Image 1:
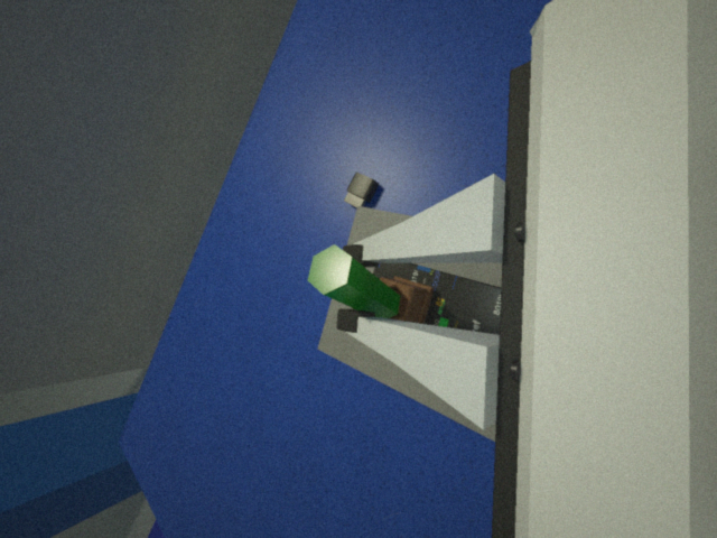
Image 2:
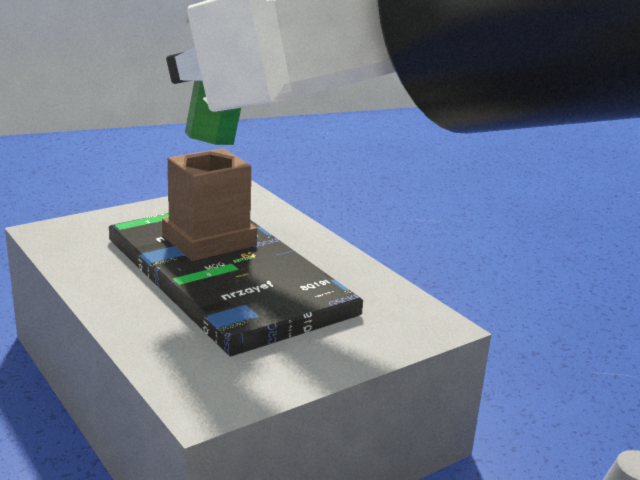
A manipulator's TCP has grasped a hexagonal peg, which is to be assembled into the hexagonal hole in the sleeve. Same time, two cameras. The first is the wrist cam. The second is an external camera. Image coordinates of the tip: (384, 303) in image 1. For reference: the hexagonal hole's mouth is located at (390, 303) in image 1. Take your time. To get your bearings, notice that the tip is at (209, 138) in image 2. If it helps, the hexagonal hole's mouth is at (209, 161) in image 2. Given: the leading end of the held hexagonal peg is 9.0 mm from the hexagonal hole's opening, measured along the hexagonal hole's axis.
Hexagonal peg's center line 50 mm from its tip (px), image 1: (338, 275)
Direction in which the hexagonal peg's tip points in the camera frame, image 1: [0.43, 0.32, 0.84]
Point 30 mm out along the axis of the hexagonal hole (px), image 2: (209, 84)
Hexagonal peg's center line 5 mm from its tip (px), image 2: (211, 125)
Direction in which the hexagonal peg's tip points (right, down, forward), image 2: [-0.22, 0.94, 0.27]
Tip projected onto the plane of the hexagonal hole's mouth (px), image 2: (209, 161)
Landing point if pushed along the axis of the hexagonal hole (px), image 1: (390, 303)

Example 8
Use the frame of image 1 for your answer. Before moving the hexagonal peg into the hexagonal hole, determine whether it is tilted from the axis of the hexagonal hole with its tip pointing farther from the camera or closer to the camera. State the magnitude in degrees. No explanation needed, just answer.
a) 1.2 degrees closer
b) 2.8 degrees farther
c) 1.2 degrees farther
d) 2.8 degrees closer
b

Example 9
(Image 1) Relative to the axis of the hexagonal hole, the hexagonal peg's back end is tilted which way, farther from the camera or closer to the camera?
Closer

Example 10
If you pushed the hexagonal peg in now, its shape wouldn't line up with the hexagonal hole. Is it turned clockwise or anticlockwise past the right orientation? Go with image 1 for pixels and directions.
It's turned anticlockwise past it.

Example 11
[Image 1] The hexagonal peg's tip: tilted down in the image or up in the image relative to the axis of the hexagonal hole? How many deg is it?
Down, 13.2 degrees

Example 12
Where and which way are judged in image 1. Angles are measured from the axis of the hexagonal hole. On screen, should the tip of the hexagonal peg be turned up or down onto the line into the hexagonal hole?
up
